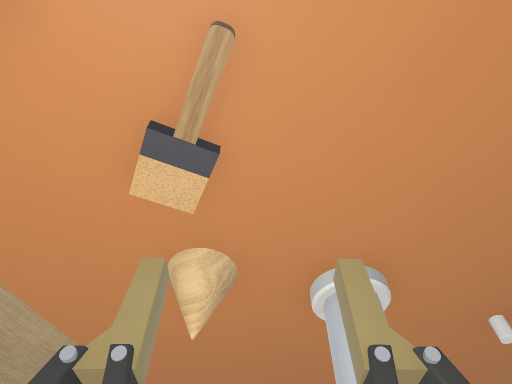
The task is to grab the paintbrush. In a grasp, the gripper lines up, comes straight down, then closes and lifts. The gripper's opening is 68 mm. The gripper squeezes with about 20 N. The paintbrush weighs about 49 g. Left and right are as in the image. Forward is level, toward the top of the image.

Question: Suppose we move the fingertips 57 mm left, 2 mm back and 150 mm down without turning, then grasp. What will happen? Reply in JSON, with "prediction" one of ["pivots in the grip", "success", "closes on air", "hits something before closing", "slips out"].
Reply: {"prediction": "success"}

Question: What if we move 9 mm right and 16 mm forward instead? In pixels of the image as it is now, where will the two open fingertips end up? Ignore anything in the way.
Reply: (186, 241) and (366, 242)

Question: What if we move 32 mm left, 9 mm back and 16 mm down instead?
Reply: (107, 254) and (255, 255)

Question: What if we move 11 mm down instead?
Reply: (172, 248) and (330, 249)

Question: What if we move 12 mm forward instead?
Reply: (162, 248) and (339, 249)

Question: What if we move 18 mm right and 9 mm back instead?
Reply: (213, 281) and (374, 282)

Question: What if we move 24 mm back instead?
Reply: (176, 303) and (327, 303)

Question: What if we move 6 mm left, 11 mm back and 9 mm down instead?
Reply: (163, 268) and (315, 269)

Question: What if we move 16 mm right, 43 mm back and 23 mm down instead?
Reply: (219, 287) and (345, 288)
